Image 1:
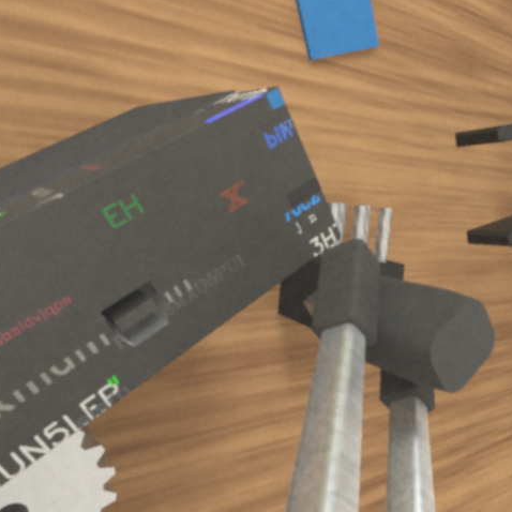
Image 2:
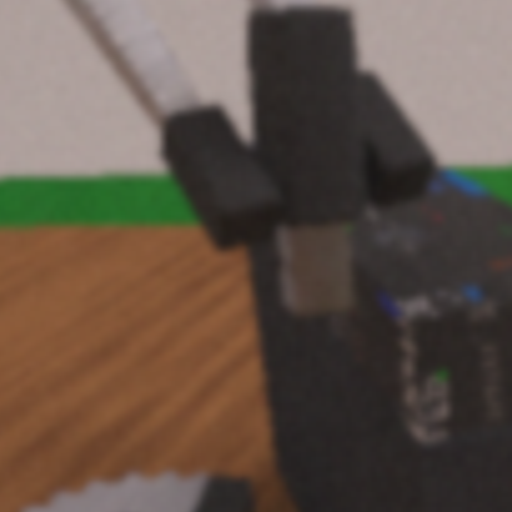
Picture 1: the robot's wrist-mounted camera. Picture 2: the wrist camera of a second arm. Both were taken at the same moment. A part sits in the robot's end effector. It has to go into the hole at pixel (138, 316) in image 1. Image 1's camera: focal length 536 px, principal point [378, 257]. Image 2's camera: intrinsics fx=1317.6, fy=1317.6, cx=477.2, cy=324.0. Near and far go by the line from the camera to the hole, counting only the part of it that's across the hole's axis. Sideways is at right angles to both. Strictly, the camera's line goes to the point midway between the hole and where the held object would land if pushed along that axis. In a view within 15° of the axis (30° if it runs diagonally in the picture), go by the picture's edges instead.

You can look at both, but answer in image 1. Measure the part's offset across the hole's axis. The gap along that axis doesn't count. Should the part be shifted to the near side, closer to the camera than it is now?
Yes

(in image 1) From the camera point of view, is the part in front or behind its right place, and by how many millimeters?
Behind, 32.0 mm

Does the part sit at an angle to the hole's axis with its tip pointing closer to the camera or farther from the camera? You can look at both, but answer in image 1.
farther

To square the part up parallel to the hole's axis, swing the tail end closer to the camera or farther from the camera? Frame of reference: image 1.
farther

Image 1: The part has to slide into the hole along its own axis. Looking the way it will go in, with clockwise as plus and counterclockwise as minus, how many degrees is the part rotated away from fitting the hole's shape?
-3°

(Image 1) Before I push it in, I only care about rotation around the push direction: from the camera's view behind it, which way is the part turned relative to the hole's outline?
Counterclockwise

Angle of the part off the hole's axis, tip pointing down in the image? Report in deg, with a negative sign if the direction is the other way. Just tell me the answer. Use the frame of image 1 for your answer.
2

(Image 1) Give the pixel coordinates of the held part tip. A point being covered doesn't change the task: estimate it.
[325, 303]

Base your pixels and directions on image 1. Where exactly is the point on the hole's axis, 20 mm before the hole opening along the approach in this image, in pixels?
[188, 352]

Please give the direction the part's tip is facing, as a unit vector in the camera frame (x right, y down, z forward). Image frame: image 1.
[-0.64, -0.11, 0.76]

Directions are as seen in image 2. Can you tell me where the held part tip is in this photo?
[317, 306]

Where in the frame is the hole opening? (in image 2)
[402, 235]

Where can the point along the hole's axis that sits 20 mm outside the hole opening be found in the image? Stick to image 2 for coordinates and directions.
[389, 104]

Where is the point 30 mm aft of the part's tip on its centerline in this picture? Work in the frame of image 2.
[302, 68]

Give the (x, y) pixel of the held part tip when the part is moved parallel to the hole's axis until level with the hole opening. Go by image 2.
[317, 308]

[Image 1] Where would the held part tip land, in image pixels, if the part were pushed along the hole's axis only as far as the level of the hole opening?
[324, 302]
